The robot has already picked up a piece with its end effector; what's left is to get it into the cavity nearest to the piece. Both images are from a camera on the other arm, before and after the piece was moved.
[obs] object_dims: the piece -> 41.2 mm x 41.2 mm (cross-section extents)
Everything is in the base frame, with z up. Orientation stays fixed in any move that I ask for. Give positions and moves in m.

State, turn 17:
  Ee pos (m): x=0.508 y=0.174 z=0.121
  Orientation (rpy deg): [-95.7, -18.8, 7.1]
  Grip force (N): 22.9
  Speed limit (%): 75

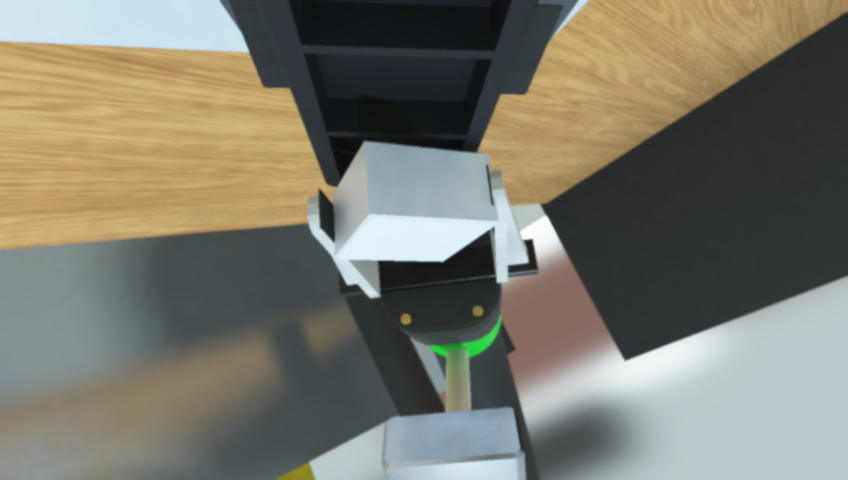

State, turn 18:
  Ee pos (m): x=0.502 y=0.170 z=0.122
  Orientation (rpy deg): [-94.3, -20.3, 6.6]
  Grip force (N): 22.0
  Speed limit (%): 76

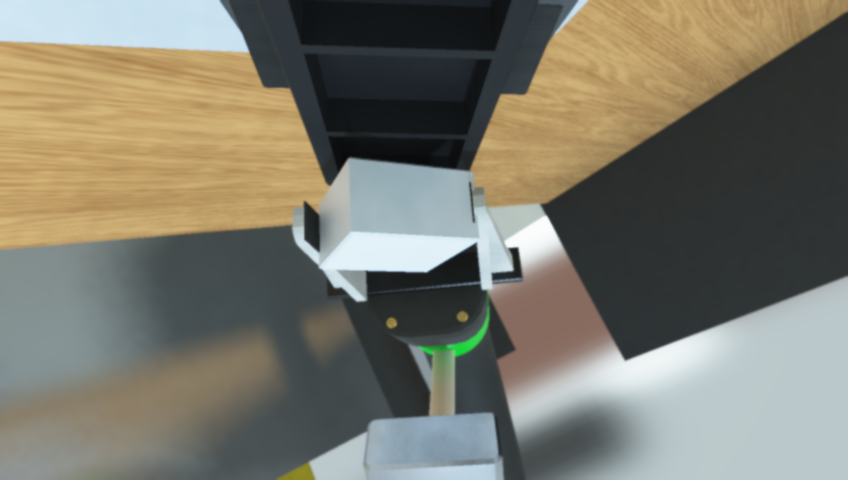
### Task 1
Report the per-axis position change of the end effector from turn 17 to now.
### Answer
x=-0.006 y=-0.004 z=0.001
